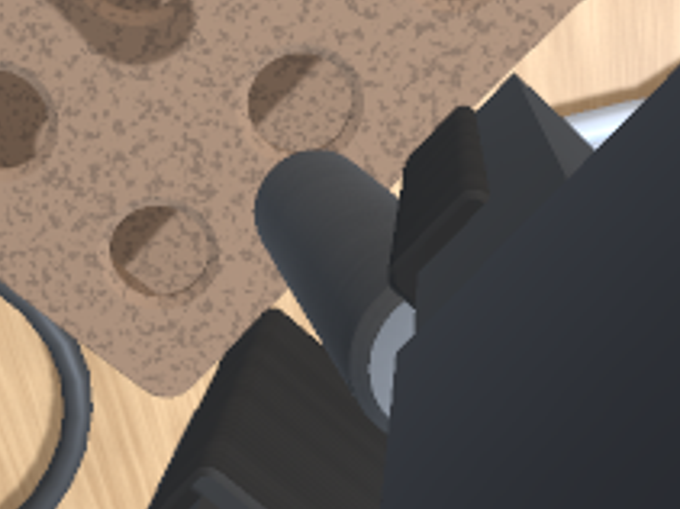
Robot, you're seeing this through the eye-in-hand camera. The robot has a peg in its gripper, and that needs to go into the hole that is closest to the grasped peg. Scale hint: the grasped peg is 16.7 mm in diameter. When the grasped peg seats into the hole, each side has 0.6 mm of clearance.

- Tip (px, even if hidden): (313, 208)
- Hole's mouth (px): (300, 105)
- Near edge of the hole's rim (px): (293, 55)
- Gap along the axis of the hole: 41.1 mm
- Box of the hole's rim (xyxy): [247, 54, 352, 155]
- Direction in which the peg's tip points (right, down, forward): [-0.30, -0.24, 0.92]
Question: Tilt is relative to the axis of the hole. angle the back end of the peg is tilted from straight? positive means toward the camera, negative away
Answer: +9°
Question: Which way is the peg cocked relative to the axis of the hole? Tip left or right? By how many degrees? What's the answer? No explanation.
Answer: Left, 9 deg
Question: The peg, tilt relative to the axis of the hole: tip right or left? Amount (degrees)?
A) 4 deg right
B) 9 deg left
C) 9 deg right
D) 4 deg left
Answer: B
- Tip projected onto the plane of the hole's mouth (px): (300, 117)
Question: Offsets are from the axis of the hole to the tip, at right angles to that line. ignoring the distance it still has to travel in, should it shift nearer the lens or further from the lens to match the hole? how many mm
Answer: nearer the lens, 2.0 mm
